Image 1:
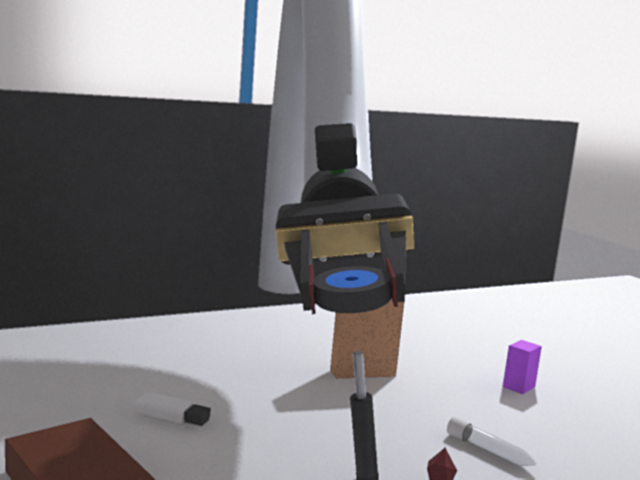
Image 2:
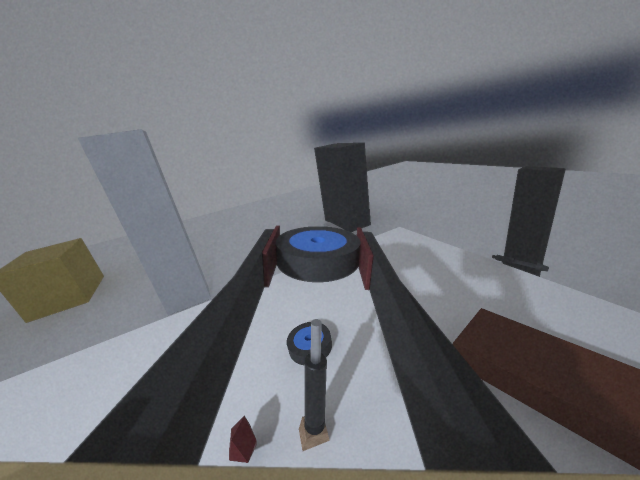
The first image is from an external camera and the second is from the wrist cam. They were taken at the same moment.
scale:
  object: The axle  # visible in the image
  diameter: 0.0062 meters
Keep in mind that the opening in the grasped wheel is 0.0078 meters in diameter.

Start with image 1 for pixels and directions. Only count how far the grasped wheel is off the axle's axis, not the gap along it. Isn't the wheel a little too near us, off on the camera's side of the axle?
Yes
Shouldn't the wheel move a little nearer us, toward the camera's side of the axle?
No
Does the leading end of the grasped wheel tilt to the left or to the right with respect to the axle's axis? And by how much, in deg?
1° left
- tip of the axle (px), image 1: (357, 353)
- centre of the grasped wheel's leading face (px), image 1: (353, 299)
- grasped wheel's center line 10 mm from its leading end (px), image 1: (352, 283)
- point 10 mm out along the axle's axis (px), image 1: (356, 337)
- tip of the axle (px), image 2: (316, 322)
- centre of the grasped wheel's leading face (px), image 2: (318, 261)
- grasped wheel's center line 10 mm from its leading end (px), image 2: (318, 244)
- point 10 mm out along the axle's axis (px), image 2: (316, 308)
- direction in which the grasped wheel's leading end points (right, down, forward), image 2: [0.00, 0.93, 0.37]
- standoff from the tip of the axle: 36 mm
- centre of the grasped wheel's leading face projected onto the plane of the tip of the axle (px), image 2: (317, 316)
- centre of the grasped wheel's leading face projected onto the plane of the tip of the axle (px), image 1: (357, 357)
